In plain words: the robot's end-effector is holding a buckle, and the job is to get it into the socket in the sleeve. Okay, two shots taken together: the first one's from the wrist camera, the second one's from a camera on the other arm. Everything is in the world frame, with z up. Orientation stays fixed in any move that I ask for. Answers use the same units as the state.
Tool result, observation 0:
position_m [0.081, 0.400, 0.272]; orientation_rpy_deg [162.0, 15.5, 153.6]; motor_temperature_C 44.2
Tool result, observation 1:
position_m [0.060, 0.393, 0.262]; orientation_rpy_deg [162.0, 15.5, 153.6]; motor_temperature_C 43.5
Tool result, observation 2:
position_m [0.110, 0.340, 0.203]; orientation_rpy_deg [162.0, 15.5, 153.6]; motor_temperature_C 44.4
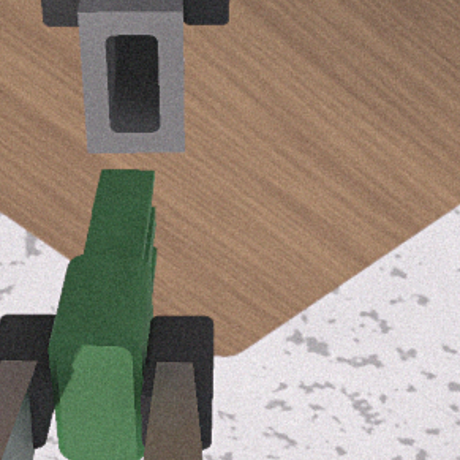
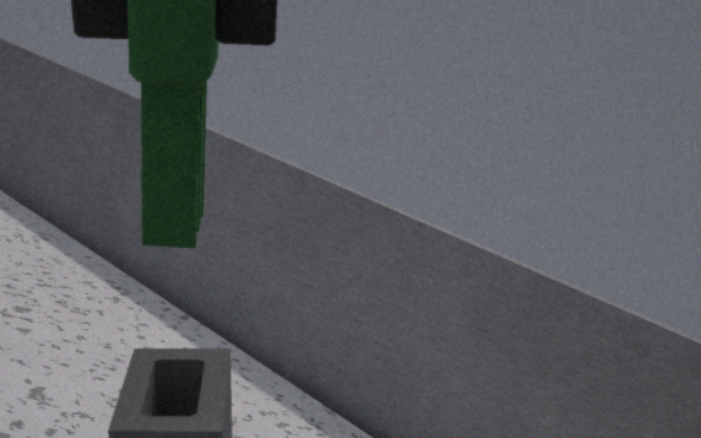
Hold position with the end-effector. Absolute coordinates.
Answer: [0.110, 0.340, 0.203]

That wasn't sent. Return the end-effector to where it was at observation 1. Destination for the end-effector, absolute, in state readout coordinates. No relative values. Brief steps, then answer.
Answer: Now at [0.110, 0.340, 0.203]
Move by [-0.050, 0.053, 0.059]
x: 0.110 - 0.050 = 0.060
y: 0.340 + 0.053 = 0.393
z: 0.203 + 0.059 = 0.262
Answer: [0.060, 0.393, 0.262]
